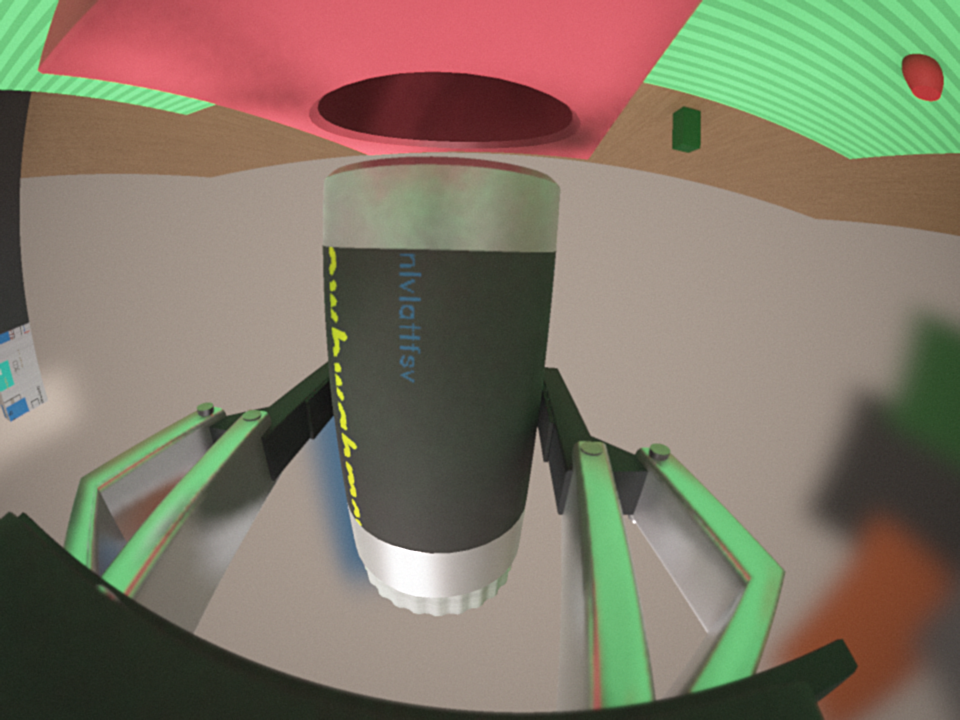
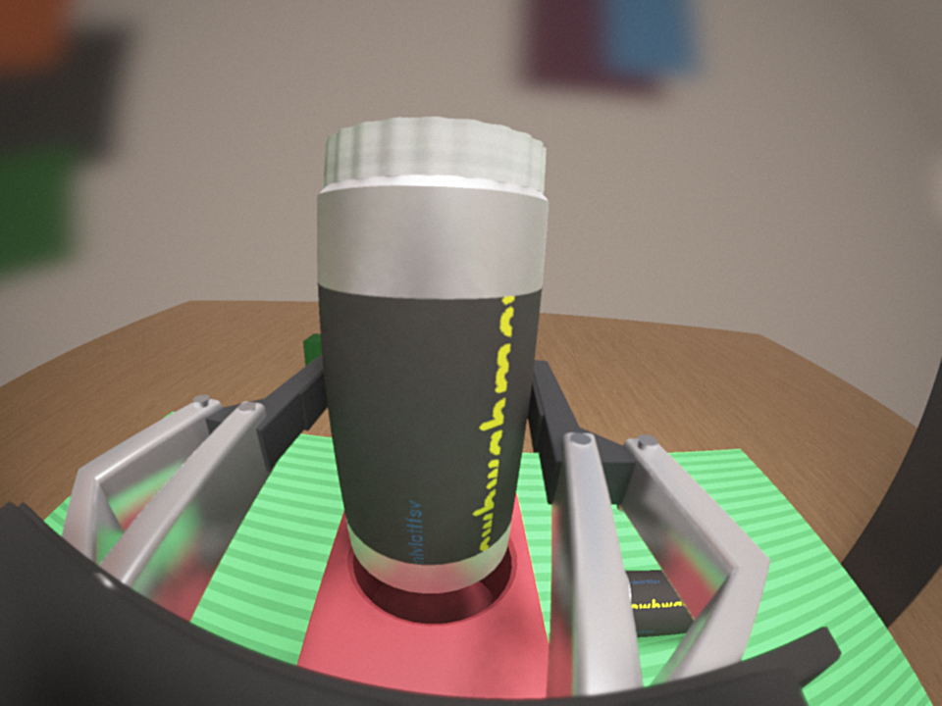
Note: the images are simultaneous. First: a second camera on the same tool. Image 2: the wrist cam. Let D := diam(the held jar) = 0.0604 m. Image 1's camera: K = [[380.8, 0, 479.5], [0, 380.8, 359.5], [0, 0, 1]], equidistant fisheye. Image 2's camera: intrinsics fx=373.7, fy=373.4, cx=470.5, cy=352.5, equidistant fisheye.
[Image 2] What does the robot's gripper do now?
It's lined up and straight, so slide it straight in.
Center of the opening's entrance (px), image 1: [444, 121]
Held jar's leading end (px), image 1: [442, 176]
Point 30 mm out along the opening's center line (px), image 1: [438, 229]
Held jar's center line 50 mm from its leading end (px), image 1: [436, 358]
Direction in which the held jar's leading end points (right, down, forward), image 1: [0.05, -0.94, -0.33]
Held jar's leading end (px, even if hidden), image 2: [429, 532]
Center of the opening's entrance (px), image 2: [432, 554]
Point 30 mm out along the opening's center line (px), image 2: [431, 503]
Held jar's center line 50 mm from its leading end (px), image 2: [428, 423]
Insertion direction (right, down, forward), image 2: [-0.05, 0.94, 0.33]
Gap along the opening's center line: 16 mm
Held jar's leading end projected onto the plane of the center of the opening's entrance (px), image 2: [430, 557]
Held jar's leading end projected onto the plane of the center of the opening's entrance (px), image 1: [446, 120]
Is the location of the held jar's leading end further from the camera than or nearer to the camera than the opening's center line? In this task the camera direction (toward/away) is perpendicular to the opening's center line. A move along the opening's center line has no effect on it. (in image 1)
Nearer
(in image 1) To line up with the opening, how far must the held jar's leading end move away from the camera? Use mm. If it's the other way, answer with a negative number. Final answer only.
+2
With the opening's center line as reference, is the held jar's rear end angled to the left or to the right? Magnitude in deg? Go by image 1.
0 degrees
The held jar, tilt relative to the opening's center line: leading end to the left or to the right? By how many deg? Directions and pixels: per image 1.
0 degrees
